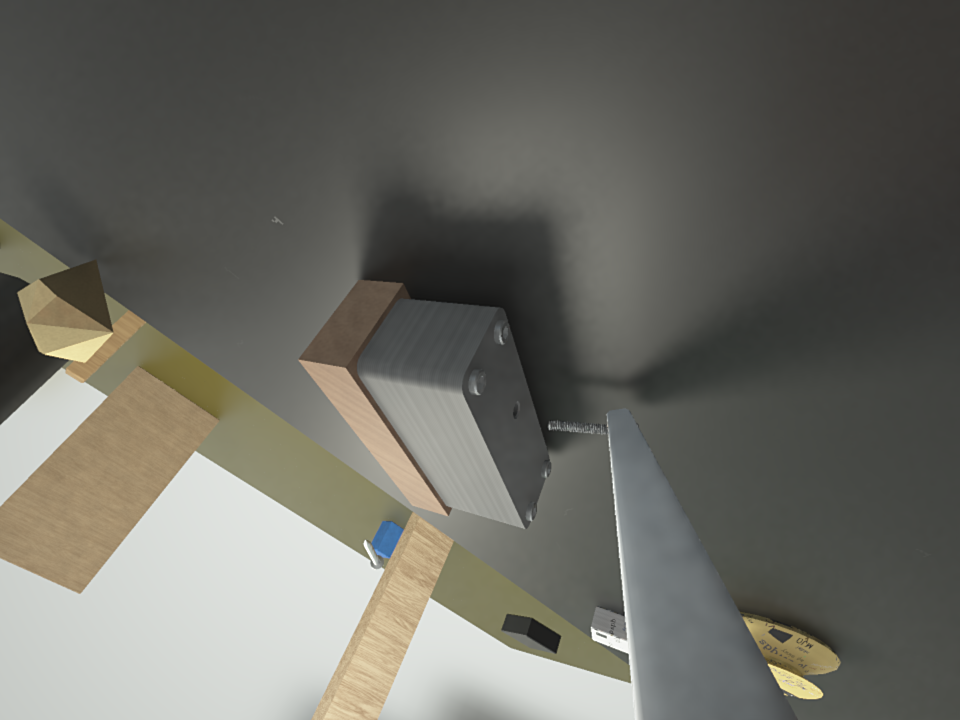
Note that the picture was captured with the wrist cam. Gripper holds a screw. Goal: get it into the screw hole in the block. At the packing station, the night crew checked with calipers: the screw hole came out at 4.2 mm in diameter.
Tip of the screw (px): [549, 425]
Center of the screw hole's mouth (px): [516, 410]
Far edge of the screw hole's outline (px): [519, 410]
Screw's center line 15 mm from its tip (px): [601, 429]
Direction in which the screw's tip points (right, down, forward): [-0.90, -0.02, 0.44]
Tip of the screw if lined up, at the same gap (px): [545, 415]
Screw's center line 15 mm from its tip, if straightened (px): [601, 434]
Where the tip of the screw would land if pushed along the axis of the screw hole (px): [521, 419]
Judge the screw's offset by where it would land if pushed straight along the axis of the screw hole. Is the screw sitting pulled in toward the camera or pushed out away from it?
Pushed out away from the camera, 5 mm.
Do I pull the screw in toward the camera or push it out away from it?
Pull it in toward the camera, 5 mm.
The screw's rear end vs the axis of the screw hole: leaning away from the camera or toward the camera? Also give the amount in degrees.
Toward, 1 degree
